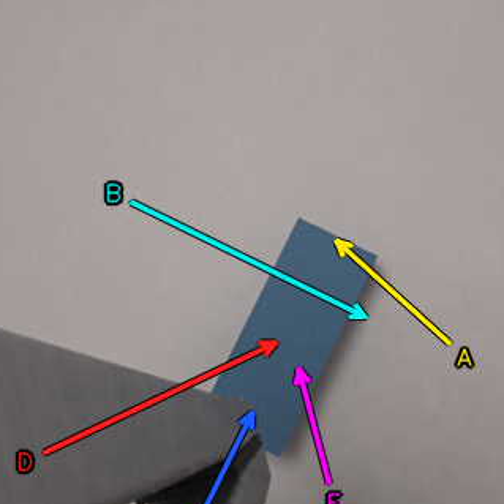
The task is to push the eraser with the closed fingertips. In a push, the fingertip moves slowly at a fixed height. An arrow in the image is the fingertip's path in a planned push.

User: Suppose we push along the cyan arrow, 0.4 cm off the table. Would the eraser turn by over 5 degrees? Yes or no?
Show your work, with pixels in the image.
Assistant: The push goes from (132, 202) to (364, 316).
In the image, it goes mostly right.
The center of mass is at (290, 335).
The push's line passes above the center of mass.
Pushing right, above the center of mass, turns it clockwise.
Answer: Yes
